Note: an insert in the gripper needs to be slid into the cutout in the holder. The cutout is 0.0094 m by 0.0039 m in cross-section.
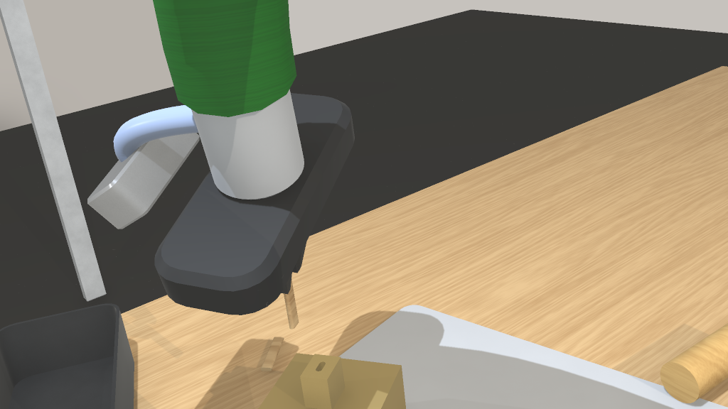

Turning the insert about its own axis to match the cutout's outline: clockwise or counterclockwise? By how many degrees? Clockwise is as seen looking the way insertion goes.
Unclear from this view: somewhere between 11.0° clockwise and 16.0° counterclockwise. I'd look again from closer, or from another side.
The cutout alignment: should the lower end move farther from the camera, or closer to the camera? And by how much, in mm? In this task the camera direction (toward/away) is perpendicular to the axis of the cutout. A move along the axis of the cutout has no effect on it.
Closer, 6.3 mm
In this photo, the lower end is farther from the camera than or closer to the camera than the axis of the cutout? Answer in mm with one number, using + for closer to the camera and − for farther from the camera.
-6.3
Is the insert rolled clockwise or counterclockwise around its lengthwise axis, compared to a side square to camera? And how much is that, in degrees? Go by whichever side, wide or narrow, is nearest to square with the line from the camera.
Hard to tell from this view: probably between 50.0° clockwise and 22.0° clockwise. I'd look again from closer, or from another side.
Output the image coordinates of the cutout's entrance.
(320, 366)
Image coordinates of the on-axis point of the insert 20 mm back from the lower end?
(289, 295)
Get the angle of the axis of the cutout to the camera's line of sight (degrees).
54.8°
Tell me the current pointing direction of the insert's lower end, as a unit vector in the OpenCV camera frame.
[0.11, 0.91, 0.40]
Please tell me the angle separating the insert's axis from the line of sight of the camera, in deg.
58.1°
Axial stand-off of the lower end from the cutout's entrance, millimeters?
27.8 mm
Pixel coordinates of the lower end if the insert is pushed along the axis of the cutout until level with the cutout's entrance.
(300, 363)
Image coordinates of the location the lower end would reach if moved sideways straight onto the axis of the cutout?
(314, 327)
